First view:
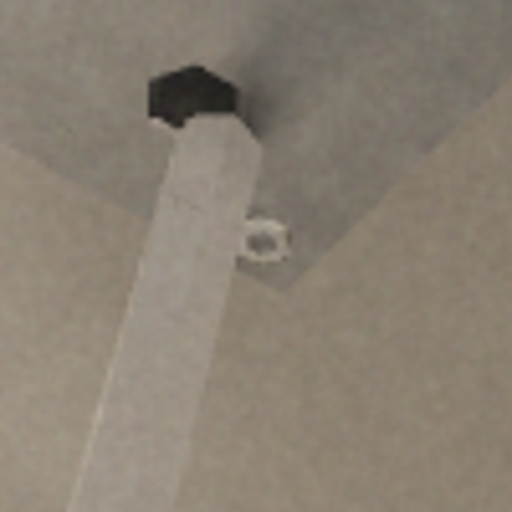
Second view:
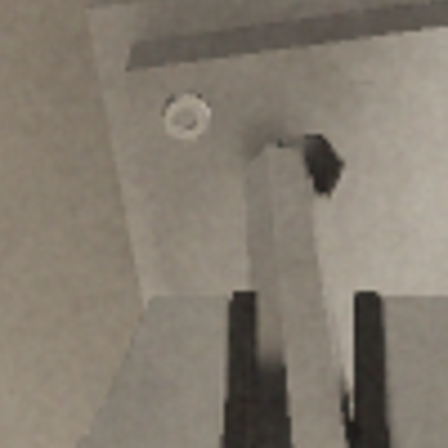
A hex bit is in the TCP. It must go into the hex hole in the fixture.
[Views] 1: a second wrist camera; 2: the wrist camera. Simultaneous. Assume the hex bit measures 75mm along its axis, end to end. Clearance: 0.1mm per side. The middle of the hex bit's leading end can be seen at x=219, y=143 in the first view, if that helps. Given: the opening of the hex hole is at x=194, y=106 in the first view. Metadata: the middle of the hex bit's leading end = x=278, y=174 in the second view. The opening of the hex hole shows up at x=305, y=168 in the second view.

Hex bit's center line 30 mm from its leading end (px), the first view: x=135, y=451
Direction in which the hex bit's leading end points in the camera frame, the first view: [0.20, -0.83, 0.53]
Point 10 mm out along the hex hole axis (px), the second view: x=308, y=204
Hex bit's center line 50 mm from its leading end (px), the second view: x=300, y=385
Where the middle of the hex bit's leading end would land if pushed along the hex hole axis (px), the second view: x=278, y=168
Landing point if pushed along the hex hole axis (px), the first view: x=223, y=127
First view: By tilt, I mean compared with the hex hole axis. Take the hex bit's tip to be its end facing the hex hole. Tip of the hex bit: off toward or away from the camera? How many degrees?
Toward, 2°
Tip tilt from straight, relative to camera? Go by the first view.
2° toward the camera.
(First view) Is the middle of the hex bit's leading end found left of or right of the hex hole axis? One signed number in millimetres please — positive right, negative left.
2.5
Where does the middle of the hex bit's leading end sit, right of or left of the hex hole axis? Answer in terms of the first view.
Right
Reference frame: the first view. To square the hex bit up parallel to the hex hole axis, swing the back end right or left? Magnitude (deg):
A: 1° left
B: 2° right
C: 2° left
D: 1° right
B
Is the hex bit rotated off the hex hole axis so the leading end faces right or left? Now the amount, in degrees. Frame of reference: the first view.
Right, 2°
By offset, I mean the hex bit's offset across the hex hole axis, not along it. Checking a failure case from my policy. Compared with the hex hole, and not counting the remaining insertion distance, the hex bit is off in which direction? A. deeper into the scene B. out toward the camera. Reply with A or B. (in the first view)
A
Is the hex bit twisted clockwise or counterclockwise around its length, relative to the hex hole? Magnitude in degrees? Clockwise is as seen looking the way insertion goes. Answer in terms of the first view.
Clockwise, 18°
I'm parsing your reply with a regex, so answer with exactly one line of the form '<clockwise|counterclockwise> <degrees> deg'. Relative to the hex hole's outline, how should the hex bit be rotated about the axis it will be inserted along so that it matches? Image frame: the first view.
counterclockwise 18 deg
